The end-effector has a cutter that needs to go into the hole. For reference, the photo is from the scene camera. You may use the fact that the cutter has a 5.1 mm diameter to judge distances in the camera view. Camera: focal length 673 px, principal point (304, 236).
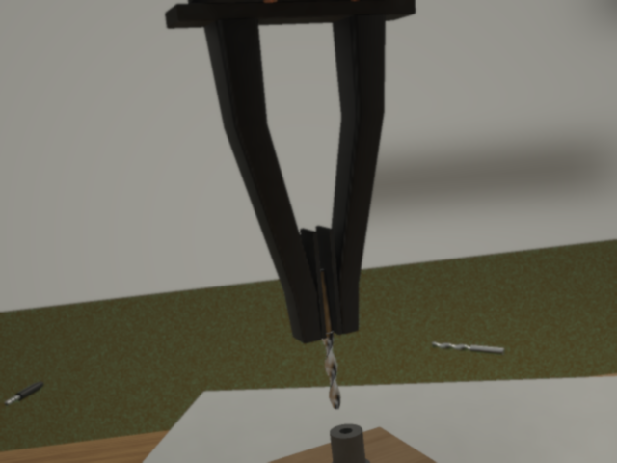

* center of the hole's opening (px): (346, 430)
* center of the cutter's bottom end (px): (336, 407)
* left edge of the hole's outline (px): (339, 431)
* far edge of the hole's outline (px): (345, 428)
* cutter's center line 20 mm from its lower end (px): (330, 360)
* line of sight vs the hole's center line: 66°
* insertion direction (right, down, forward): [0.11, 0.99, 0.13]
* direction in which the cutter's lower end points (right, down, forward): [0.12, 0.99, 0.09]
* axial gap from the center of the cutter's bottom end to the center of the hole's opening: 9.8 mm
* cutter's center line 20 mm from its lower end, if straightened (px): (331, 361)
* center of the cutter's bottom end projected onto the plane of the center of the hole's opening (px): (338, 430)
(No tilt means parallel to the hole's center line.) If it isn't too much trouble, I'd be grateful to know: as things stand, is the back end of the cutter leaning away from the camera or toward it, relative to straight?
Away
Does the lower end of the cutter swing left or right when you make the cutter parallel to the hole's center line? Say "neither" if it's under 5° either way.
neither
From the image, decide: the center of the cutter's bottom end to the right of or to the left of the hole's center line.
left
